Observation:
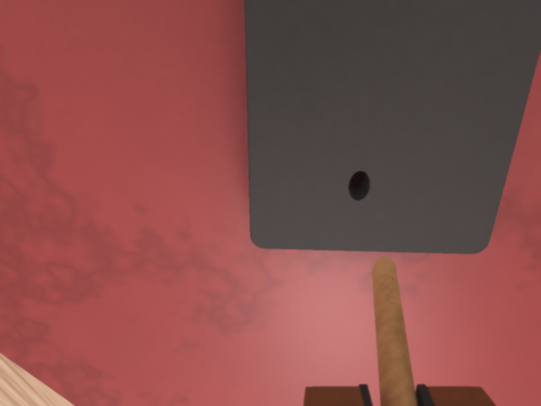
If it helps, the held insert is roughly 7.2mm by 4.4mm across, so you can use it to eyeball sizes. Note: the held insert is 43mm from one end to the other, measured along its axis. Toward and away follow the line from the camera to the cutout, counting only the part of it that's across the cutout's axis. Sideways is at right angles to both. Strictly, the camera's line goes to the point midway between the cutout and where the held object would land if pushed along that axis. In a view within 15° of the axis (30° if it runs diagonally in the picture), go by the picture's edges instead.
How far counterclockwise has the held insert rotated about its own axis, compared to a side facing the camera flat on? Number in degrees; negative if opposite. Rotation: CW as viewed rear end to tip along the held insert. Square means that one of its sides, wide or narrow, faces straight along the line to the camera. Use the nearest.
-12
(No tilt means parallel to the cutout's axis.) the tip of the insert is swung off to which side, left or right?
right
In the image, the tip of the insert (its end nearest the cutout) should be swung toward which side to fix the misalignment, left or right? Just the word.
left
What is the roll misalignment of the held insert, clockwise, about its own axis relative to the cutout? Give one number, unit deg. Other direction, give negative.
0
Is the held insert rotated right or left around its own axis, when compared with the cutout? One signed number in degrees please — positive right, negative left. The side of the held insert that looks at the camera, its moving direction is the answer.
0
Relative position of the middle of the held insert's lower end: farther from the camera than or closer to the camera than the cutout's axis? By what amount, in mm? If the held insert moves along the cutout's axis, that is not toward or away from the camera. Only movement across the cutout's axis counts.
2.8 mm farther
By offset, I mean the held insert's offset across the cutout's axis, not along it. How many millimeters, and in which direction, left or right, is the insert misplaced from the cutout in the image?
1.1 mm, left
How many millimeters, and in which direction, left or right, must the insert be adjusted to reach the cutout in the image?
1.1 mm, right
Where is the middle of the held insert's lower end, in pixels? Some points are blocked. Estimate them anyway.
(383, 271)
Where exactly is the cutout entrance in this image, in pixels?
(359, 185)
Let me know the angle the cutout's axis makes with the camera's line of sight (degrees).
25
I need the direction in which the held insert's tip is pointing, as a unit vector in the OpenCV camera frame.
[0.18, -0.45, 0.88]
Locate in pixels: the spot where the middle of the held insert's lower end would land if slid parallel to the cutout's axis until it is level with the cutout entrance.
(358, 196)
